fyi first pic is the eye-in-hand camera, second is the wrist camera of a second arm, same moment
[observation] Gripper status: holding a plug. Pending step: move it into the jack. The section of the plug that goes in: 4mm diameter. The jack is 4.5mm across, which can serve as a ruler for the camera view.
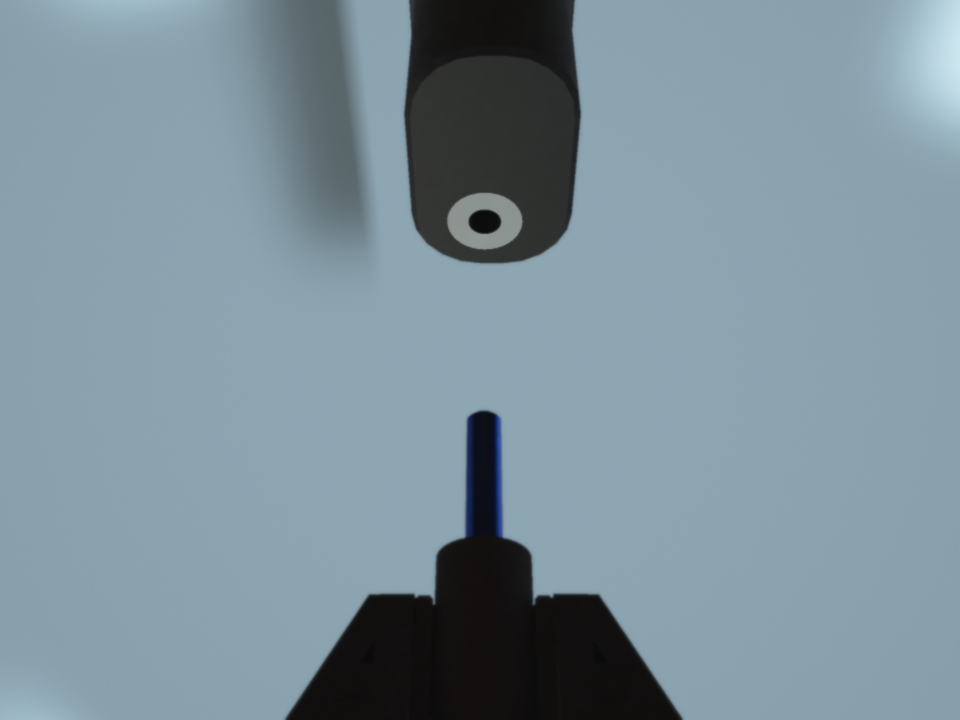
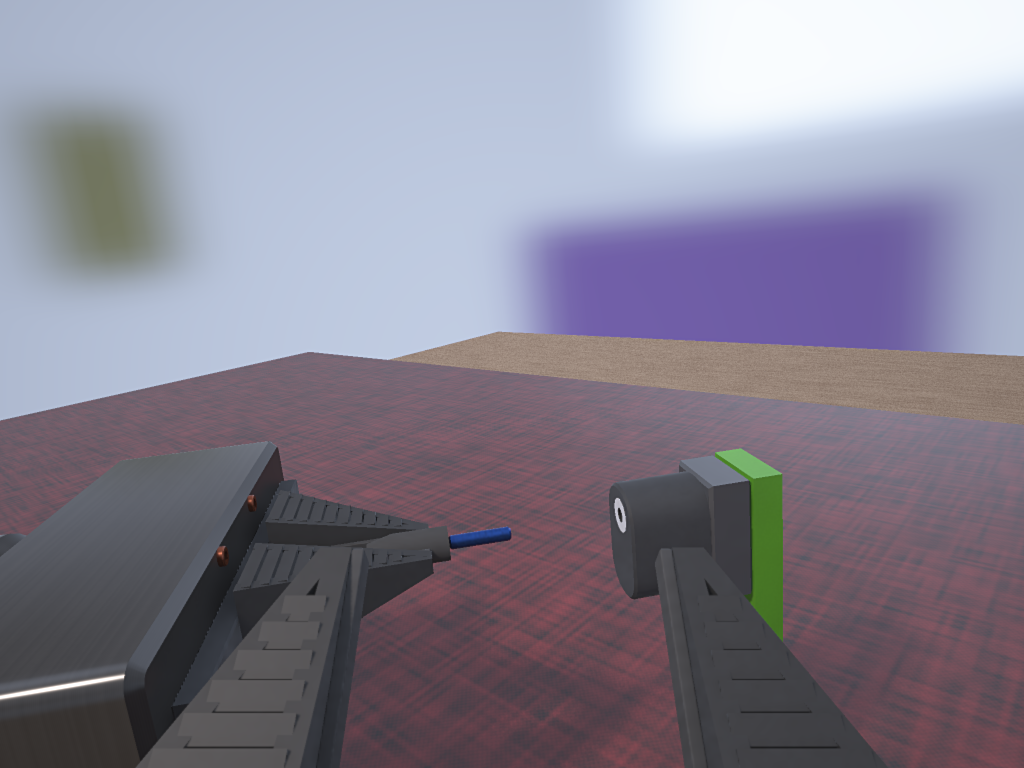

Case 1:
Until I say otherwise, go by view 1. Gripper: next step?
It's lined up and straight, so slide it straight in.
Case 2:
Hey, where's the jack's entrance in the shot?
(484, 221)
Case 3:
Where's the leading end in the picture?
(483, 417)
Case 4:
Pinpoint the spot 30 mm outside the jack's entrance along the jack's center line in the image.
(484, 395)
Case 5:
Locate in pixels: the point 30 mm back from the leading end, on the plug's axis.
(483, 674)
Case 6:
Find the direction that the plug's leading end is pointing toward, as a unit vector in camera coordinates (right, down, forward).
[0.00, -0.77, 0.64]
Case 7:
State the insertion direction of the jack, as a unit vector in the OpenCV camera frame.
[0.00, -0.76, 0.65]
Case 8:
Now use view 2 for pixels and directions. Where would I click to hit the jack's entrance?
(620, 515)
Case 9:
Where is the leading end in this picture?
(510, 533)
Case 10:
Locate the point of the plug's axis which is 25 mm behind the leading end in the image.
(424, 546)
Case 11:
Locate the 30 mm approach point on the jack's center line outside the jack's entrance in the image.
(521, 531)
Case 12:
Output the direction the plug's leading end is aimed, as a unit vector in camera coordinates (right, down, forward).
[0.98, -0.12, 0.14]
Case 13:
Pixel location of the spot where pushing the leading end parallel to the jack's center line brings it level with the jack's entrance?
(620, 515)
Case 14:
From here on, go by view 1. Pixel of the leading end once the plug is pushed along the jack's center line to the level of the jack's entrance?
(484, 221)
